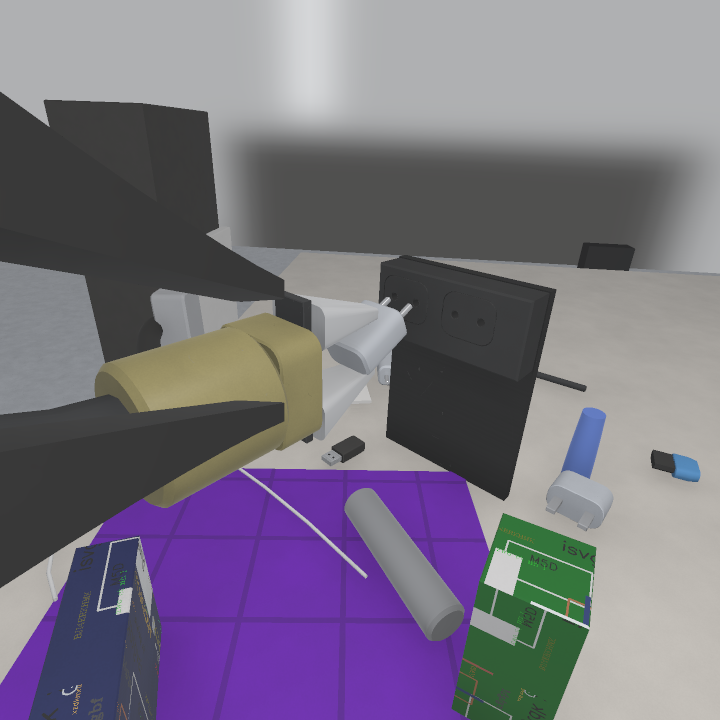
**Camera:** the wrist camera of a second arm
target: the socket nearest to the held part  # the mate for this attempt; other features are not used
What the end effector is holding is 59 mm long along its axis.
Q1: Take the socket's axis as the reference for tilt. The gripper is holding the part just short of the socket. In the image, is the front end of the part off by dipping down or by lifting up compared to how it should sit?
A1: up
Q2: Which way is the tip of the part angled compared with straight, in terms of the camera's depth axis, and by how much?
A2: Toward the camera, 14°
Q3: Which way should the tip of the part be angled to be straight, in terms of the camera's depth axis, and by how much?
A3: Away from the camera, 14°
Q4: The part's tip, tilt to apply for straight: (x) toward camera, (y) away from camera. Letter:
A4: y
